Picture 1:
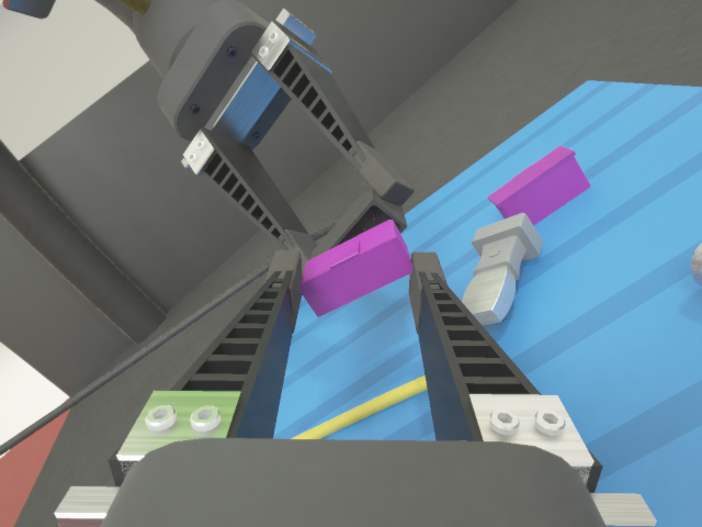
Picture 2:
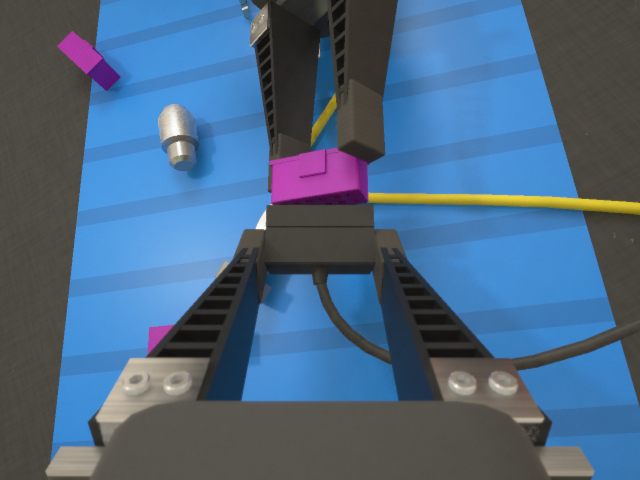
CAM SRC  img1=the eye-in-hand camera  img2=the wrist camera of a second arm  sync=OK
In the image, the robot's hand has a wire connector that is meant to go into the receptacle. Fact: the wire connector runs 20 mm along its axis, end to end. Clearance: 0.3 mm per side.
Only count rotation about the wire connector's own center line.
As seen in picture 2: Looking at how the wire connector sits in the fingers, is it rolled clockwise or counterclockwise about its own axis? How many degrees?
Clockwise, 29°
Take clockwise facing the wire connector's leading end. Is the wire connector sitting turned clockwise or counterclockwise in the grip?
Clockwise
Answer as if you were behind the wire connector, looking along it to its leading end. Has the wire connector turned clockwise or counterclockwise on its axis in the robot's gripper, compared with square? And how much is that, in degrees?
Counterclockwise, 29°
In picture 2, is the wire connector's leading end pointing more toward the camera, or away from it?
Toward
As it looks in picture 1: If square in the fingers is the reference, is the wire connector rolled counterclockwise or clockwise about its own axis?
Counterclockwise
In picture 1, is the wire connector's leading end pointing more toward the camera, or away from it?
Away
